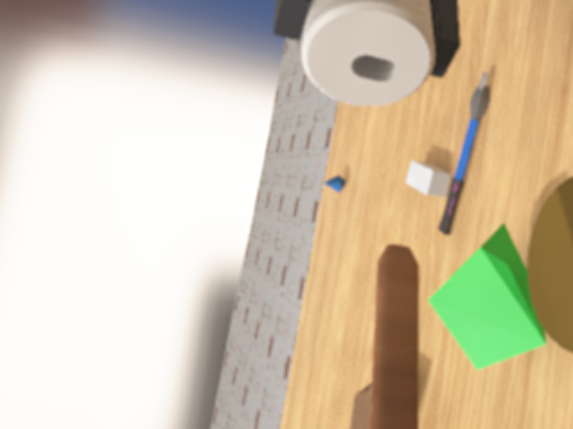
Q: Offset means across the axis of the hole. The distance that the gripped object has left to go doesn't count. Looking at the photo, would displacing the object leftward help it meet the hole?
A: Yes

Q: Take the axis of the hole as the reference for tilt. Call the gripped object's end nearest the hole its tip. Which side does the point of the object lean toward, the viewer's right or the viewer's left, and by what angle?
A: The viewer's right, 2.8°

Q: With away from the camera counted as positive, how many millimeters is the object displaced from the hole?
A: 5.8 mm

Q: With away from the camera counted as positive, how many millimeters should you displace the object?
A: -5.8 mm

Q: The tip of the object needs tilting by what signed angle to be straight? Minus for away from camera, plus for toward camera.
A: -6.7°
